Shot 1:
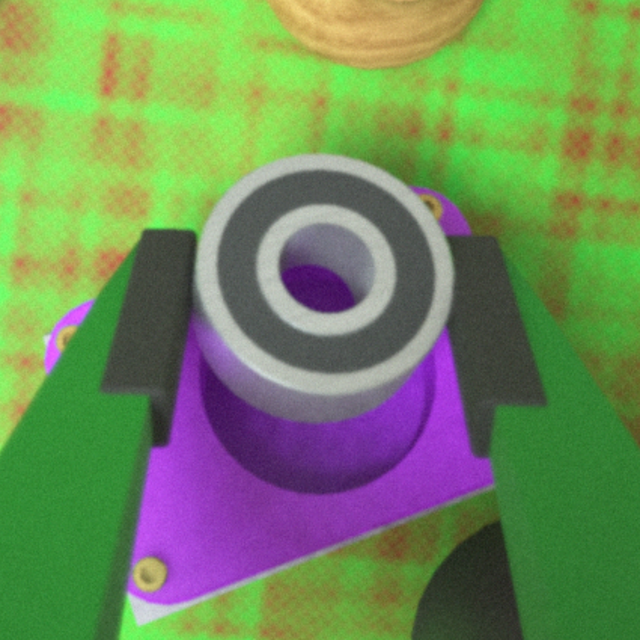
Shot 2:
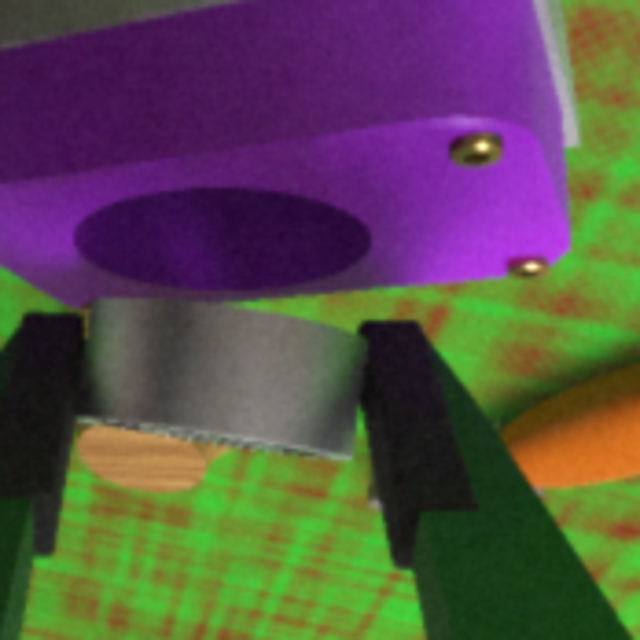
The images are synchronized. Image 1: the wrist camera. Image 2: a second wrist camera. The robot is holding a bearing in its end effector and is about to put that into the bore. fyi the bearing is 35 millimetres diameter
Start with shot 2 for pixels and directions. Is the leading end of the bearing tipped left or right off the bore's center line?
right
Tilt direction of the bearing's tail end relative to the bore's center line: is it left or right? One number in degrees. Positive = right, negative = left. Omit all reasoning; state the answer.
-7
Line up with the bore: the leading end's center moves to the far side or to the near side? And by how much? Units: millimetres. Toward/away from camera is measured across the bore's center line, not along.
near side, 8.8 mm
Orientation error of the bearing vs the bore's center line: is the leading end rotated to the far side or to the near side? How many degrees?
near side, 9 deg
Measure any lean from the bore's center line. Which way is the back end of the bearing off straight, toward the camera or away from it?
Away from the camera, by 9°.
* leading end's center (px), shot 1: (310, 305)
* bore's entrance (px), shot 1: (317, 373)
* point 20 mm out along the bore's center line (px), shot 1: (321, 351)
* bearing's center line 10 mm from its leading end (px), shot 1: (321, 280)
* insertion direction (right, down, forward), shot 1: [0.04, 0.25, 0.97]
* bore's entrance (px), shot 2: (221, 245)
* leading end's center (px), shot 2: (228, 325)
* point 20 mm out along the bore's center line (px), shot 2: (218, 407)
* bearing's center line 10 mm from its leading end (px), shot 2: (216, 403)
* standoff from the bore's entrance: 7.5 mm
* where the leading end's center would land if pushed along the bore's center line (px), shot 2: (229, 269)
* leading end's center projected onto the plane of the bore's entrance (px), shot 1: (309, 315)
